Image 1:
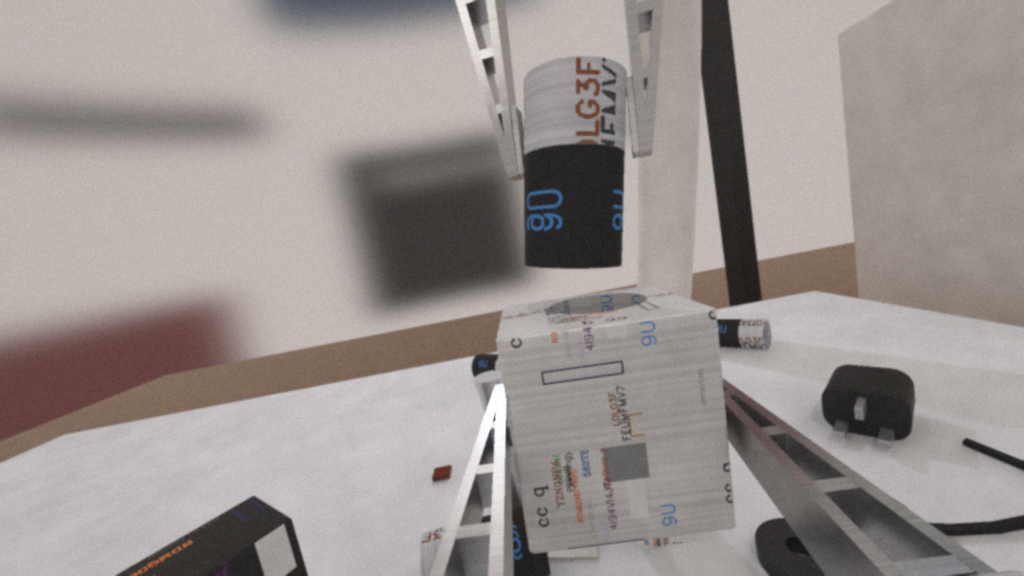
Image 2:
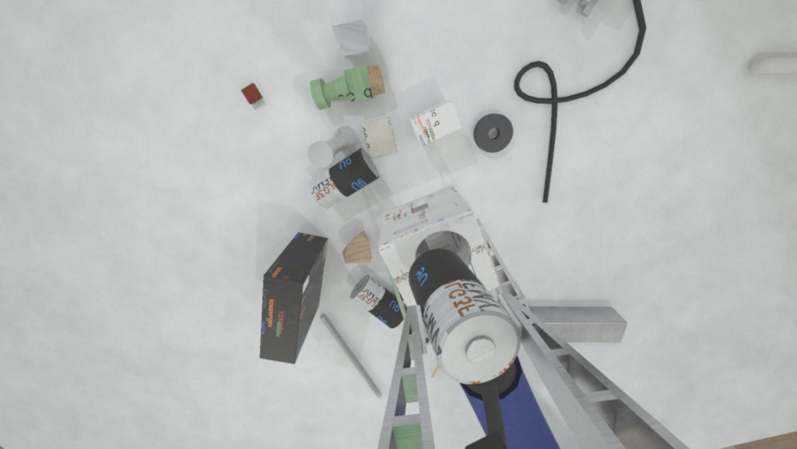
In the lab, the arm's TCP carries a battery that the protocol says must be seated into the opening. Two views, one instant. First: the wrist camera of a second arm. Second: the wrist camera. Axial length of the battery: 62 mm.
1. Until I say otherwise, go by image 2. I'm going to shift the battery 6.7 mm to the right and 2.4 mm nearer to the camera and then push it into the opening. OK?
No. Swing the battery's tail end 8° to the left, pivoting on its tip. Then make that move, and guide it straight in.
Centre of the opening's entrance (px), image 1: (596, 302)
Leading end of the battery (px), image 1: (572, 265)
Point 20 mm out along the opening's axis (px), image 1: (589, 246)
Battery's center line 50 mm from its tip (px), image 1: (573, 114)
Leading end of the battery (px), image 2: (437, 275)
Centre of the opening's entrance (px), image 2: (443, 257)
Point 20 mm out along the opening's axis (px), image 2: (449, 273)
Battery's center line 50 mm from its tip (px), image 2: (469, 331)
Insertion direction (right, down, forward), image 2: [-0.01, -0.35, 0.94]
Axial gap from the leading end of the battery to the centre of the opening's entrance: 14.3 mm
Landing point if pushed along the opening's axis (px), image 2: (433, 263)
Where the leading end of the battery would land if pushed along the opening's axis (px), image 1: (577, 306)
